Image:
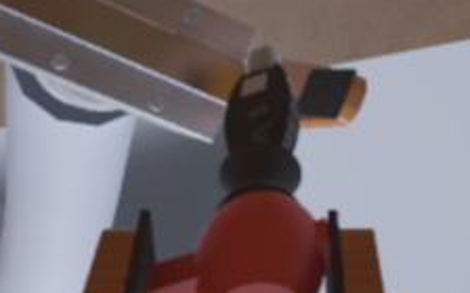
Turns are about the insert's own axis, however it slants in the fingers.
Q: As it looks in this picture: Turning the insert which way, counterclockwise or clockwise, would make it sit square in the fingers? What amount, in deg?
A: 21 deg clockwise
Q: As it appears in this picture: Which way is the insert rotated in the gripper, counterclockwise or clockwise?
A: counterclockwise
